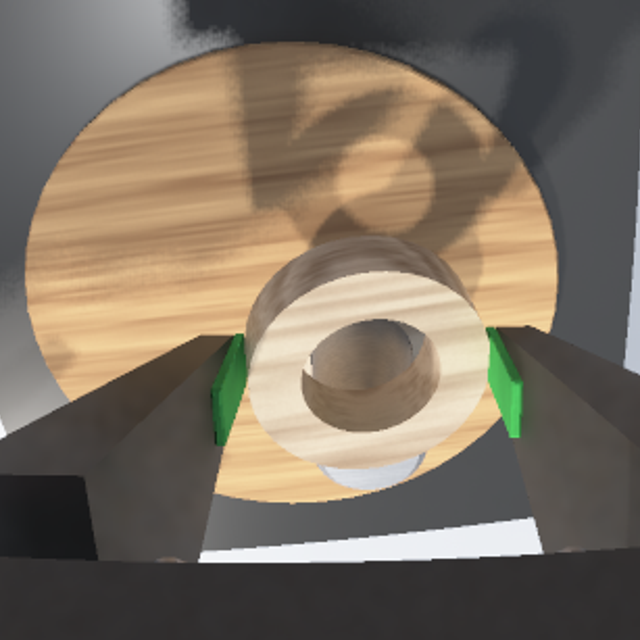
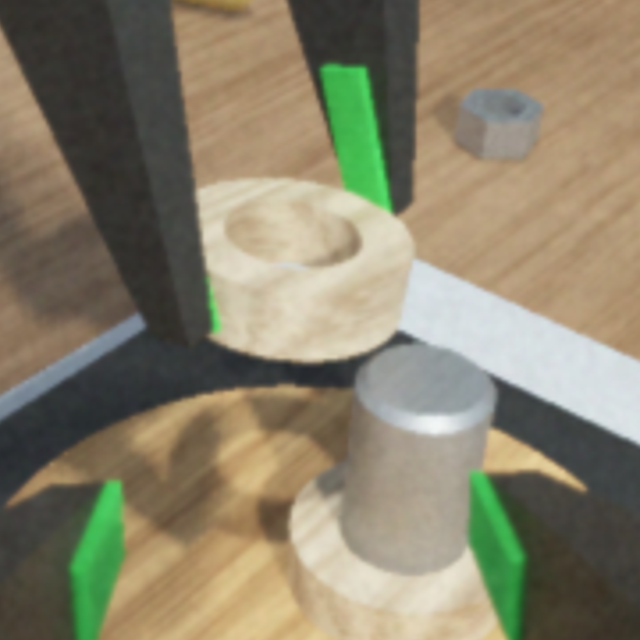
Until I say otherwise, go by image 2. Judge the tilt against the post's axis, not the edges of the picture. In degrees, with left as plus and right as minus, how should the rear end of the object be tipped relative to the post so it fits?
+4°

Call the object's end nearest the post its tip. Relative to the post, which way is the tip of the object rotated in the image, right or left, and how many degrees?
Left, 4 degrees

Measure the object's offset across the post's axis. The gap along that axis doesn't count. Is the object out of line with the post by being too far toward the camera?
No

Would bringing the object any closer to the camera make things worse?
No

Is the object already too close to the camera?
No

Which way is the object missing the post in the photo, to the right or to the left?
It's missing it to the left.

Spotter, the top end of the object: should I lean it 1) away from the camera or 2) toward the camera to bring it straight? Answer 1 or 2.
2

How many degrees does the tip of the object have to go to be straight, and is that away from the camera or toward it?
5°, away from the camera
